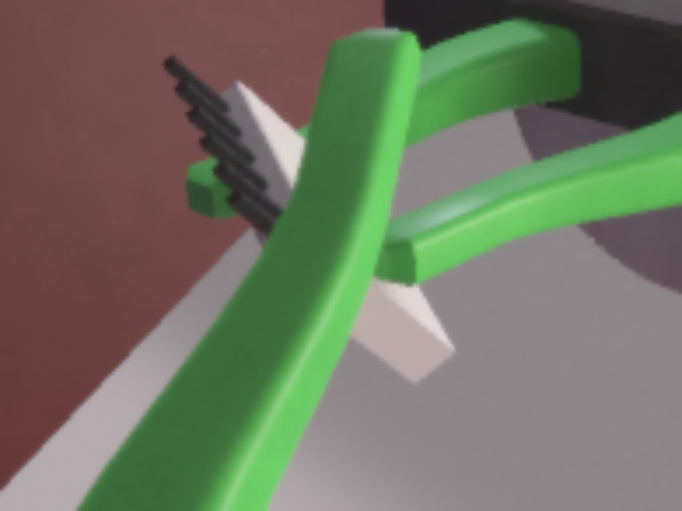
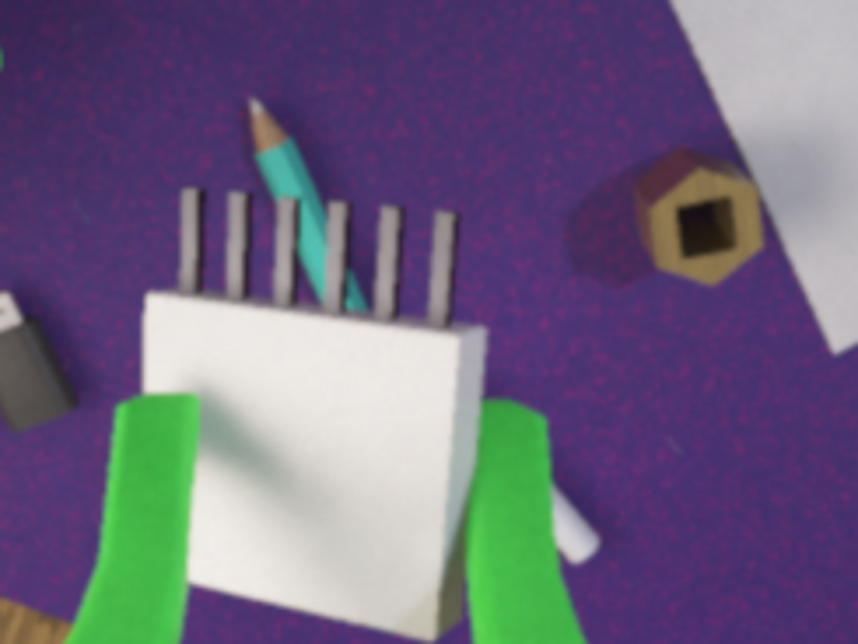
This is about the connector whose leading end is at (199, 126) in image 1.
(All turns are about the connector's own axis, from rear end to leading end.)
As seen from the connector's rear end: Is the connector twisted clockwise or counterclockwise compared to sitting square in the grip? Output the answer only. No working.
Counterclockwise

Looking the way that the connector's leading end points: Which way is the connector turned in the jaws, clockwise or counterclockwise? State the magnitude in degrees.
Counterclockwise, 29 degrees
